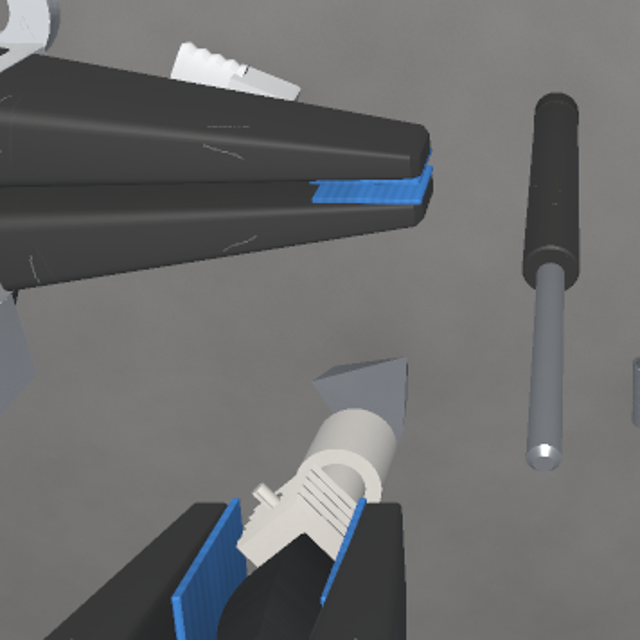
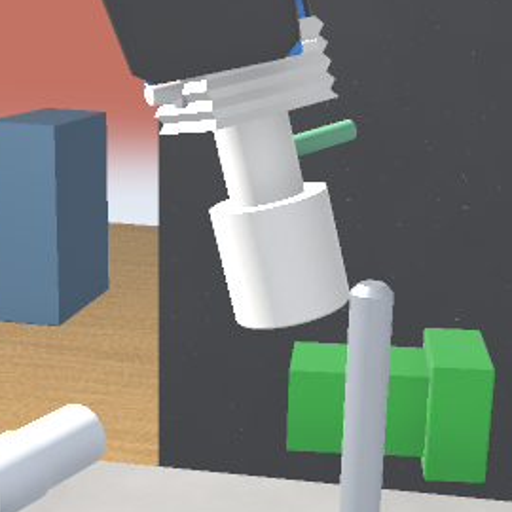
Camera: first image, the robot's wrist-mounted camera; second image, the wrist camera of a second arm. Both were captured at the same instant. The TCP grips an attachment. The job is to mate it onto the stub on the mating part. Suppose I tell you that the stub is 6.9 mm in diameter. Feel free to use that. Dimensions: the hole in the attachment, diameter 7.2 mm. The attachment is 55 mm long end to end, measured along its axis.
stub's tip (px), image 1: [543, 463]
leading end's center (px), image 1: [357, 444]
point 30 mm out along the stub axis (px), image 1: [538, 599]
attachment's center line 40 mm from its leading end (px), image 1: [293, 590]
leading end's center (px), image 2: [294, 308]
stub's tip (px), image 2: [372, 283]
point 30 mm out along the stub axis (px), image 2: [383, 91]
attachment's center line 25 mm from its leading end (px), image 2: [247, 109]
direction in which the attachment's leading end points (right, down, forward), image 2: [0.20, 0.95, 0.24]
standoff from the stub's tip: 5.7 mm
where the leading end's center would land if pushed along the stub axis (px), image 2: [292, 352]
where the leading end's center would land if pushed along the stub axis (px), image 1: [363, 422]

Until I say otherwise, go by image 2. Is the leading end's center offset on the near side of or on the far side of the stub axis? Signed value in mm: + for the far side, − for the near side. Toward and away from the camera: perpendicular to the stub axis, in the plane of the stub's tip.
-33.1

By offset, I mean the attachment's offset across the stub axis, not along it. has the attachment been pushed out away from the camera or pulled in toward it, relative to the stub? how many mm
pulled in toward the camera, 33.1 mm

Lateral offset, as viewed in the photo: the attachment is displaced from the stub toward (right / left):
Left

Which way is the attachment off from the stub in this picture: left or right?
left

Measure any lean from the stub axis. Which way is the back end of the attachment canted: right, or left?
It's canted left.

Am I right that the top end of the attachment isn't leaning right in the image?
Yes

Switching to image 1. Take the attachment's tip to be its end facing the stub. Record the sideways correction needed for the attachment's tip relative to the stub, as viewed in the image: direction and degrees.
Left, 2°
